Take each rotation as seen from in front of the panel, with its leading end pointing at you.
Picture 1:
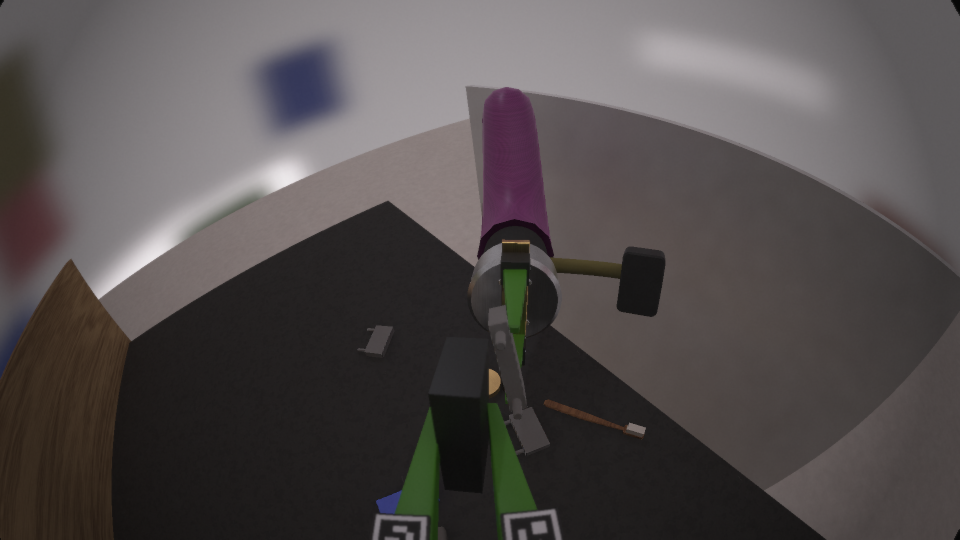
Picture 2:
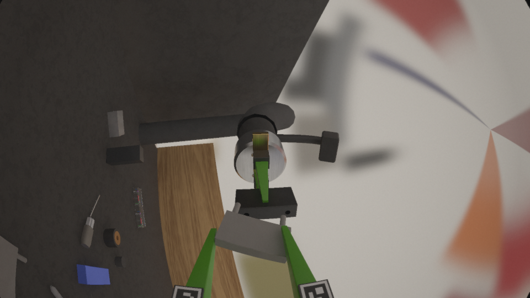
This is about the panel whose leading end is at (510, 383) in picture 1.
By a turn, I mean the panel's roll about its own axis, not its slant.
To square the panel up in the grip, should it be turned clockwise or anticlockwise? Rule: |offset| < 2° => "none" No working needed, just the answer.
clockwise

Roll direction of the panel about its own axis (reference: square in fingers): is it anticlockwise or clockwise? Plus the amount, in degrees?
13.3° anticlockwise
